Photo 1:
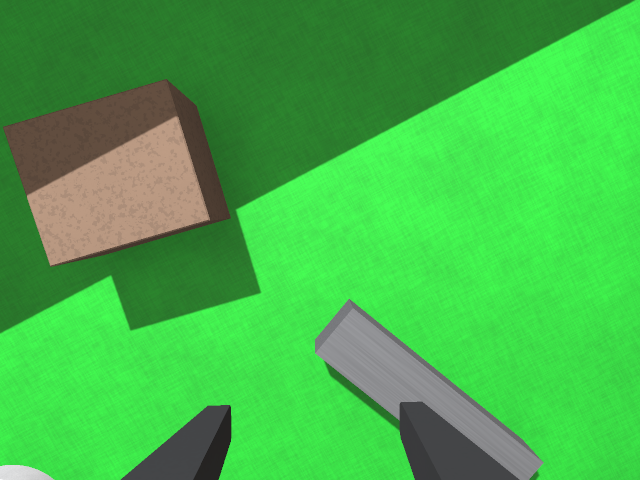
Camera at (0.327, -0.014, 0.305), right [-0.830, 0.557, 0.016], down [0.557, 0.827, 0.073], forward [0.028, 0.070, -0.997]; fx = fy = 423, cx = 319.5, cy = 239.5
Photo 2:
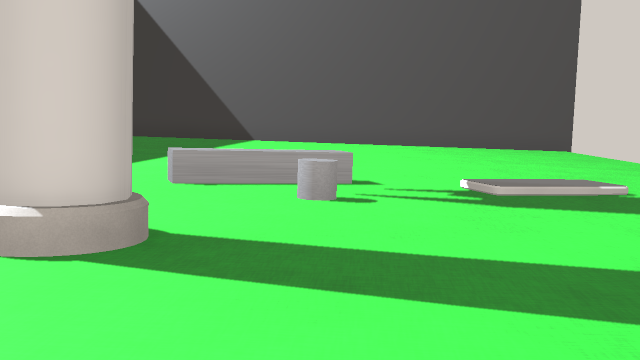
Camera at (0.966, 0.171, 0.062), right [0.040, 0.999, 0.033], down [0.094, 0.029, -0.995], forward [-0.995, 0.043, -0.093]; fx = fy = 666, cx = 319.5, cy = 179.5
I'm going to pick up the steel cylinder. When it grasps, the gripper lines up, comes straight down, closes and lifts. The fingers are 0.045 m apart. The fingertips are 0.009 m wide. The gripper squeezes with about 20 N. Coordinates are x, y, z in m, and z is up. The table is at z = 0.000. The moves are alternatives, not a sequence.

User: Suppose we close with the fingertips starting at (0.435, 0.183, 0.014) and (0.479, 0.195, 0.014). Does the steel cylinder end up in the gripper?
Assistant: Yes.

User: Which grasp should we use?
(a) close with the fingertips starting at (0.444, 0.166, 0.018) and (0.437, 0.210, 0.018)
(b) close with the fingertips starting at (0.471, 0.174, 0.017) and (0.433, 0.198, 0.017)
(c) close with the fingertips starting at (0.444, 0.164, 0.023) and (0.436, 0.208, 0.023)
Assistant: (b)

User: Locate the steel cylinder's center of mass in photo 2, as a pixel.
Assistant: (317, 179)
